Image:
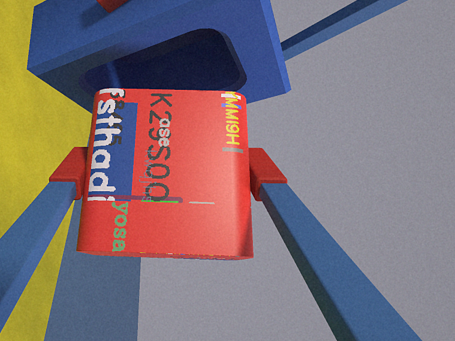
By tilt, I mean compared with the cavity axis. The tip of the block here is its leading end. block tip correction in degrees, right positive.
-6

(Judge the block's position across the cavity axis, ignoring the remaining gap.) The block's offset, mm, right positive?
1.2 mm

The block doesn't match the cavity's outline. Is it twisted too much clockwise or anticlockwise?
clockwise

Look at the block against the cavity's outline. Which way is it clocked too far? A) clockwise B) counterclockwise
A

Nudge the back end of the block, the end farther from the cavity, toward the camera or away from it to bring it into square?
Toward the camera

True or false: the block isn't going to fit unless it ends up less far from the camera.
True

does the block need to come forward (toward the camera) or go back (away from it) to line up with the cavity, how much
forward, 3.2 mm
